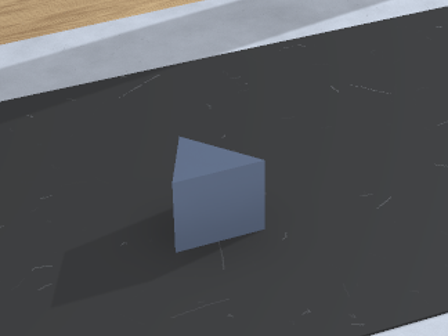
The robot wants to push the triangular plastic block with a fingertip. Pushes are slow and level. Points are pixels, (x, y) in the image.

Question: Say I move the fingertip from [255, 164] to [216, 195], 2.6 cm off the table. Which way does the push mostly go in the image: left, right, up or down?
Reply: left

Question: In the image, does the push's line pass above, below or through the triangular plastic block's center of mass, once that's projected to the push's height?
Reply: Below it

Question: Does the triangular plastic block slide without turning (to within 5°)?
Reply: No.
